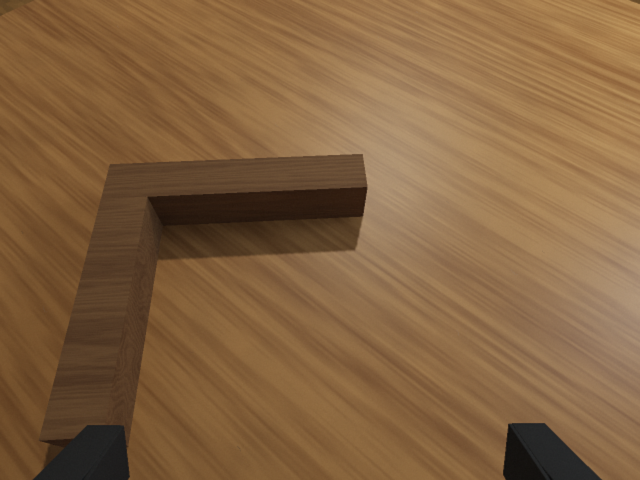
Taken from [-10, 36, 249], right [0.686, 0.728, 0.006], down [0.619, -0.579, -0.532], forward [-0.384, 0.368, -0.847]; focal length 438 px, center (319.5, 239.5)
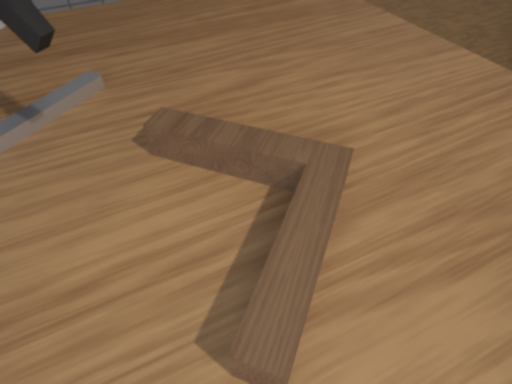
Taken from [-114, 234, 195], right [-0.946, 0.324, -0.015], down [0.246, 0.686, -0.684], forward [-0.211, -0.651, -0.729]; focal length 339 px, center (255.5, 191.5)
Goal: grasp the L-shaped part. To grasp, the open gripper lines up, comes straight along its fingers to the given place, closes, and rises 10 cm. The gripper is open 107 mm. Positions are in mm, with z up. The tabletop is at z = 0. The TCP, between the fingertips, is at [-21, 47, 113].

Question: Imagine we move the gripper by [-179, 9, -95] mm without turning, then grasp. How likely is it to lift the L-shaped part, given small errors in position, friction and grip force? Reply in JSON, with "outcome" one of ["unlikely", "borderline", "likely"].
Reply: {"outcome": "likely"}

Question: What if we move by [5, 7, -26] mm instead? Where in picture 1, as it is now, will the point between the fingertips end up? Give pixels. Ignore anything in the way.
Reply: [342, 456]

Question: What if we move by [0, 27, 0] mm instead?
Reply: [380, 383]

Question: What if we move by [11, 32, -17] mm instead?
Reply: [409, 412]

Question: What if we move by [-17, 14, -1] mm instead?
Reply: [310, 371]

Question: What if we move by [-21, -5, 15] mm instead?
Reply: [250, 394]
